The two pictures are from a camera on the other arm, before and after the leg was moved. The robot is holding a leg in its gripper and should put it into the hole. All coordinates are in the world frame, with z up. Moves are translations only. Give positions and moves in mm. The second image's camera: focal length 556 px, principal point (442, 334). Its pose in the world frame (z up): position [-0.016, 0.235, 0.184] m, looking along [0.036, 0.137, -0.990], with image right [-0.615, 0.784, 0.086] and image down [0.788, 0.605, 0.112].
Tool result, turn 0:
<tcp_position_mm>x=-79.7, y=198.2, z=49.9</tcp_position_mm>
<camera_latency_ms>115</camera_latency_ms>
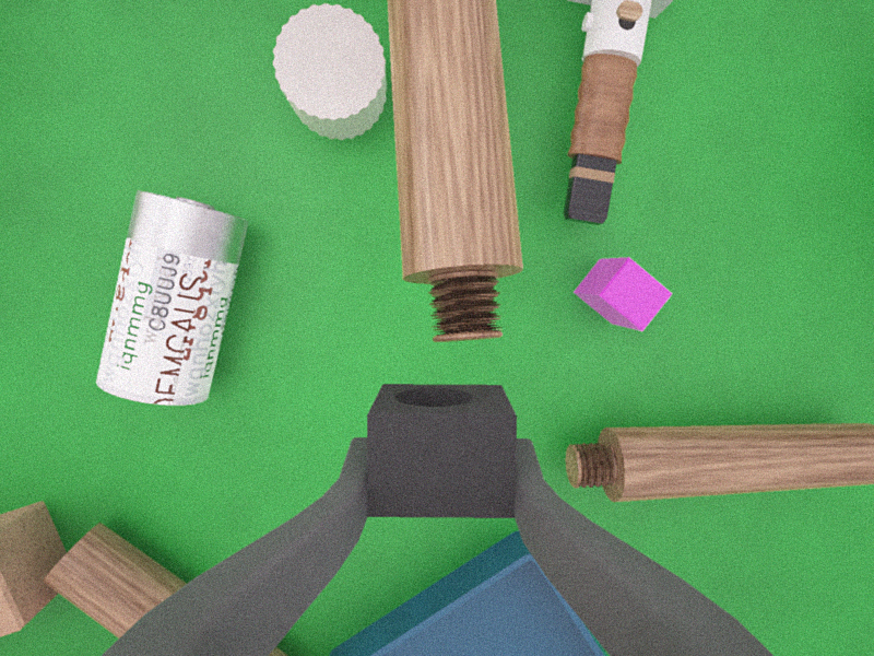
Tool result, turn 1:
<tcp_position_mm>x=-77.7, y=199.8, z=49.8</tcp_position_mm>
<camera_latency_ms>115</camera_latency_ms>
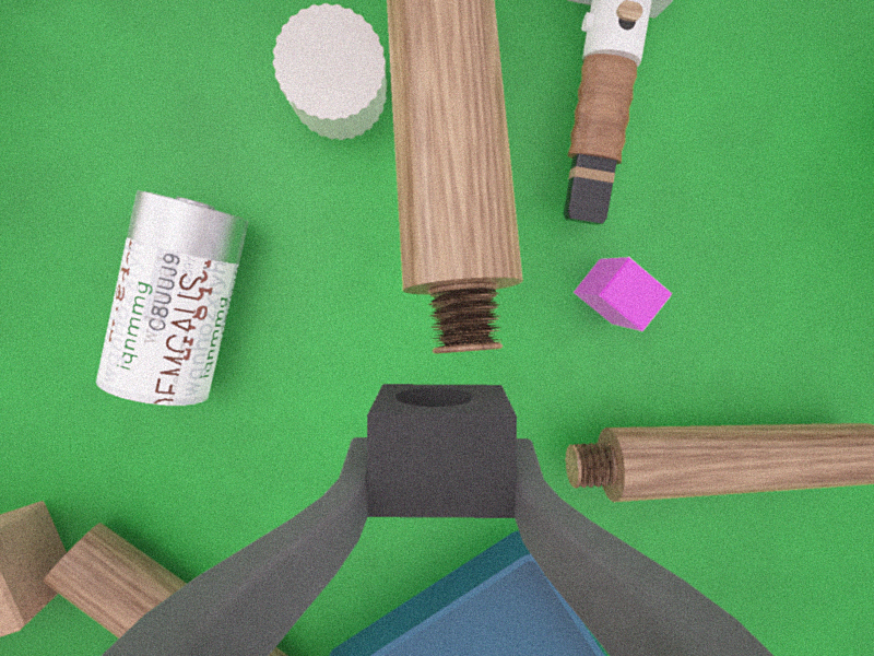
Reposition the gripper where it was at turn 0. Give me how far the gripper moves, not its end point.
x=-2.0, y=-1.6, z=0.1

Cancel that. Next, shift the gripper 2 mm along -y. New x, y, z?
x=-77.7, y=197.8, z=49.8
